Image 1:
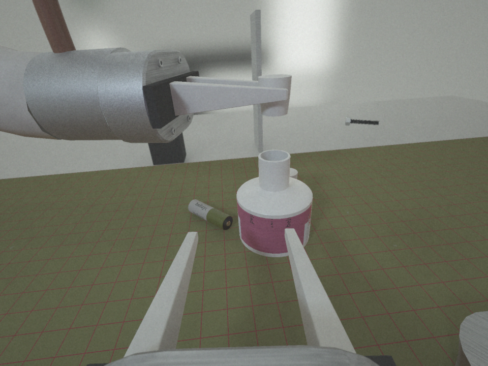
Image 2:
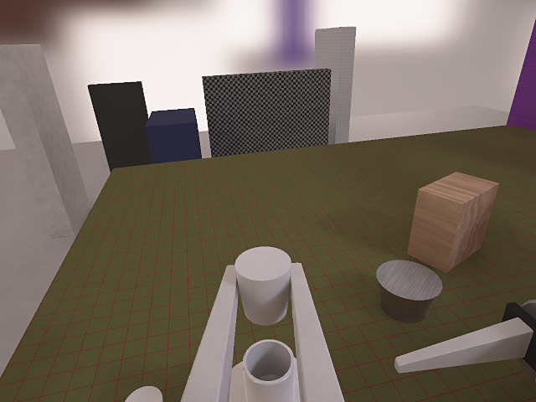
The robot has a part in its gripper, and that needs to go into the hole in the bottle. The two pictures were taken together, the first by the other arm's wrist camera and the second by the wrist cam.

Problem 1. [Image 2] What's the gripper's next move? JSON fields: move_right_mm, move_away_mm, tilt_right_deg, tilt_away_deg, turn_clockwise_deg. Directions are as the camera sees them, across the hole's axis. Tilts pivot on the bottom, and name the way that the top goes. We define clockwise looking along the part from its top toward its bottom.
{"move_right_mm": 0.0, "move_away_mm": 0.0, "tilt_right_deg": 0, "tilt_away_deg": 0, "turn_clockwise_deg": 0}
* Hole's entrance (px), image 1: (274, 155)
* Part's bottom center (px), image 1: (274, 113)
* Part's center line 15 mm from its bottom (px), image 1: (274, 91)
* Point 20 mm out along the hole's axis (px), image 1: (274, 130)
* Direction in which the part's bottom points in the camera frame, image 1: [0.05, 0.88, 0.48]
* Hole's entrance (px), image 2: (268, 360)
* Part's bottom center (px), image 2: (265, 308)
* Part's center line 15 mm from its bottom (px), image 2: (264, 281)
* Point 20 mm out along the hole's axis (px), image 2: (266, 329)
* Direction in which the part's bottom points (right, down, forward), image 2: [0.04, 0.90, 0.44]
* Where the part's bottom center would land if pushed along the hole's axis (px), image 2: (268, 360)
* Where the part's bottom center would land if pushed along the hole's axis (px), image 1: (274, 155)
